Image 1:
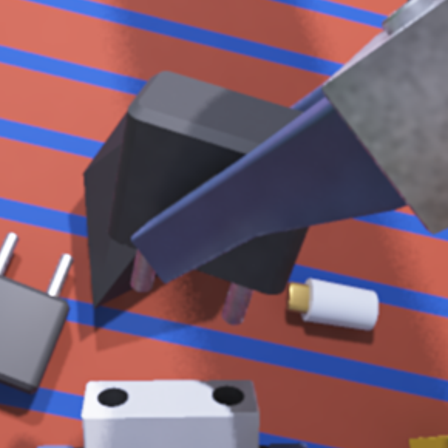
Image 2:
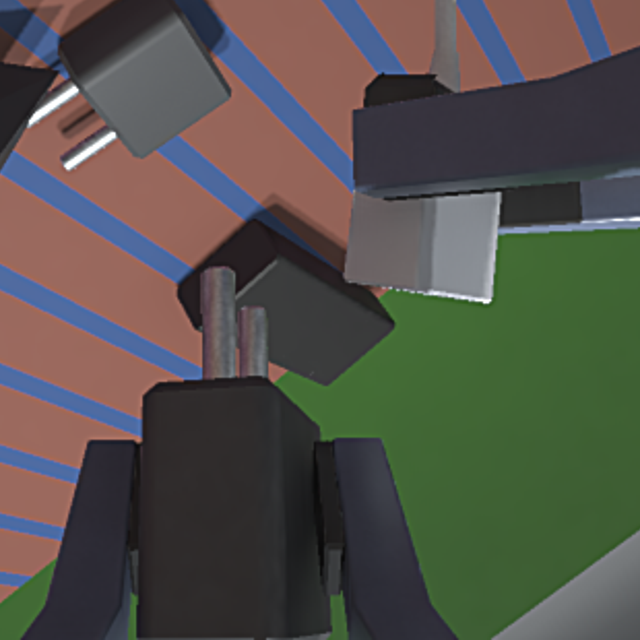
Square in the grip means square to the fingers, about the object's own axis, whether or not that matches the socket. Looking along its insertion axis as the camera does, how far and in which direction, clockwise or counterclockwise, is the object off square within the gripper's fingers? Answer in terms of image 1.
It's 14° counterclockwise off square in the fingers.
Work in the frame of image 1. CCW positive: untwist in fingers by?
-14°
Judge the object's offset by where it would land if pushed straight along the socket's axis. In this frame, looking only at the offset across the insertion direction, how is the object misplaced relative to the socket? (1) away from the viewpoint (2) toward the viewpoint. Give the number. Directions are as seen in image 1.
1
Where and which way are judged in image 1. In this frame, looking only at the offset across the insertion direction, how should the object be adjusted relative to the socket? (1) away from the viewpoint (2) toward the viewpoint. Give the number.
2
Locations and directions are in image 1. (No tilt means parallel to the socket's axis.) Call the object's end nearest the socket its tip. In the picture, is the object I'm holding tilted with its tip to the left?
Yes
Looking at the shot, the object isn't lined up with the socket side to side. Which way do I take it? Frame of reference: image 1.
Left
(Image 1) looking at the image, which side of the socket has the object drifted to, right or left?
right
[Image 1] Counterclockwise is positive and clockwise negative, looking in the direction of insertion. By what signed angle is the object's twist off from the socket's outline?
-17°
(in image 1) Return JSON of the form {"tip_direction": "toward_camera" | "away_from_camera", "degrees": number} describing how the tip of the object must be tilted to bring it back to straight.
{"tip_direction": "toward_camera", "degrees": 17}
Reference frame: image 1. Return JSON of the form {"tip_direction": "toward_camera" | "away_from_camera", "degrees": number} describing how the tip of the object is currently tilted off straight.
{"tip_direction": "away_from_camera", "degrees": 17}
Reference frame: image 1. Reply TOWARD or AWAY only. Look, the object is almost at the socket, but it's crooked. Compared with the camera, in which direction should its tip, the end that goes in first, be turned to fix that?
TOWARD
